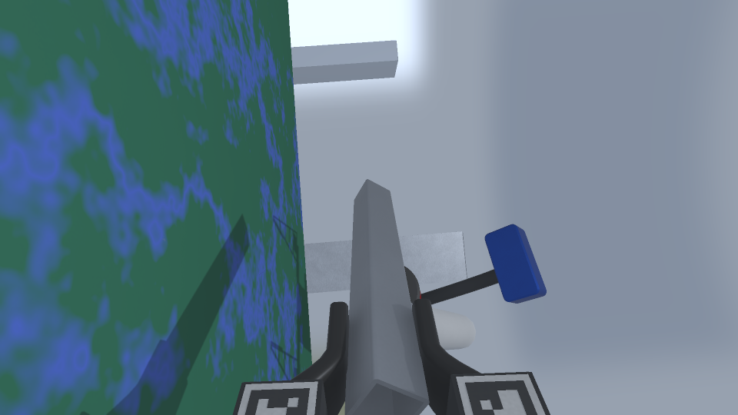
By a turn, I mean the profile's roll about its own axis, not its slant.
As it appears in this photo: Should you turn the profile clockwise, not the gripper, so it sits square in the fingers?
No
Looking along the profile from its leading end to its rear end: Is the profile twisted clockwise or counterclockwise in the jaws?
Counterclockwise
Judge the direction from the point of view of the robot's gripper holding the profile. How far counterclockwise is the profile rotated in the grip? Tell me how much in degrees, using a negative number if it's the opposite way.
-32
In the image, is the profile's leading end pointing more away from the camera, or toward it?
Away
